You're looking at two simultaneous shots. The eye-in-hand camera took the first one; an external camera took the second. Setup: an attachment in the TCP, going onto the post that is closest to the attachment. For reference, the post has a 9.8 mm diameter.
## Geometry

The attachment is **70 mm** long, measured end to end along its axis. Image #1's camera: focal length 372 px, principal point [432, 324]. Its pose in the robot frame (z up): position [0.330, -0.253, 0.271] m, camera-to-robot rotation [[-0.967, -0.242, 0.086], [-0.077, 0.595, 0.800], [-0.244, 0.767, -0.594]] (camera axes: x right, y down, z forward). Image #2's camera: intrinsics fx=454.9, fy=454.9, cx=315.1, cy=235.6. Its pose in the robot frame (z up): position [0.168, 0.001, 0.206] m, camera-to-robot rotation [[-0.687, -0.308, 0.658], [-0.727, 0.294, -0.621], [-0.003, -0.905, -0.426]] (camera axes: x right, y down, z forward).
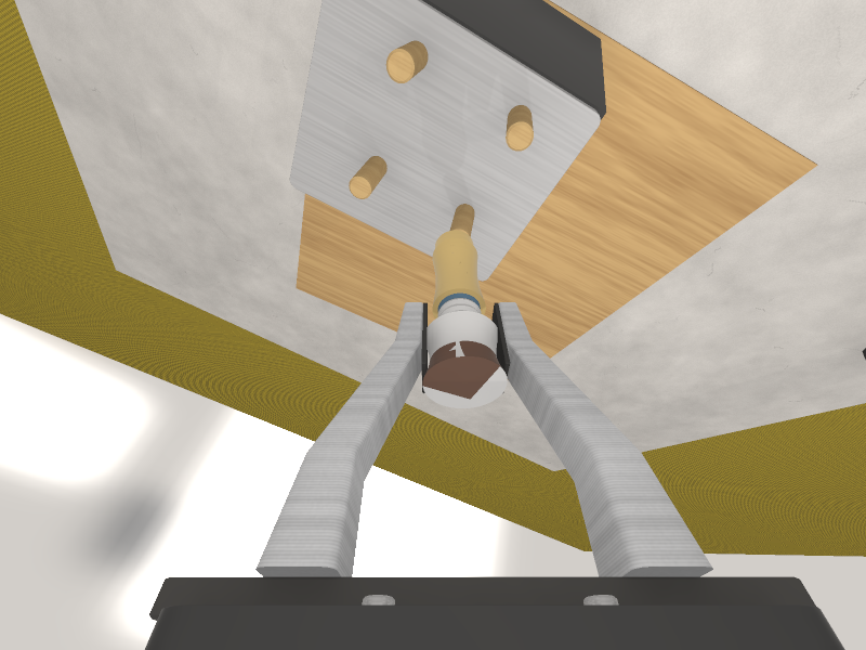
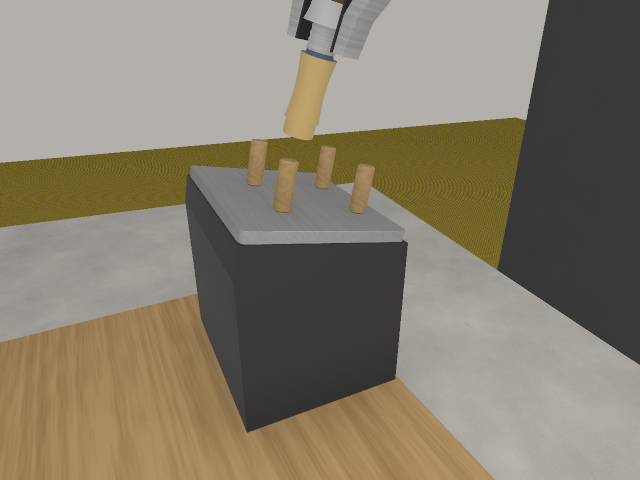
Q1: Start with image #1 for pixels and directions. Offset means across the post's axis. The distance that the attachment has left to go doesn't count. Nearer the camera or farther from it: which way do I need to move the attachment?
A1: Farther from it.

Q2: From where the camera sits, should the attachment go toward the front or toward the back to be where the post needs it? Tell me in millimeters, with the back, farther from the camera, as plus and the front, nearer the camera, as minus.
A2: +4 mm

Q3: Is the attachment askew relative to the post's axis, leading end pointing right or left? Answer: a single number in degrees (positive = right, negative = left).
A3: -10

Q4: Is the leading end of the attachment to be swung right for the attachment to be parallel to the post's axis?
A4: yes
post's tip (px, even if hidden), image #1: [458, 240]
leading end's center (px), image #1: [454, 247]
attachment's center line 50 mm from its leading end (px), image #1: [460, 333]
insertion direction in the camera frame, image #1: [0.17, -0.66, 0.73]
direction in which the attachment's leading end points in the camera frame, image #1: [0.00, -0.69, 0.73]
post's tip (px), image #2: [289, 159]
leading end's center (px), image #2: [297, 134]
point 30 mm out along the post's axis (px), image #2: [298, 99]
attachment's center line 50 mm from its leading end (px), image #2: [326, 31]
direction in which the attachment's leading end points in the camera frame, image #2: [-0.28, 0.85, 0.45]
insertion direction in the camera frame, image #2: [-0.17, 0.92, 0.35]
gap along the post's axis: 13 mm
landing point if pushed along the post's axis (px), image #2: [293, 159]
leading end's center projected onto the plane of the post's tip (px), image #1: [457, 232]

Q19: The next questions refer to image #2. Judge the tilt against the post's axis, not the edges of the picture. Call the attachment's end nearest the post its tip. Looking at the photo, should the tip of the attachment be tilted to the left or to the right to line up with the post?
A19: To the right.

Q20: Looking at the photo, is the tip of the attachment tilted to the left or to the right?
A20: To the left.
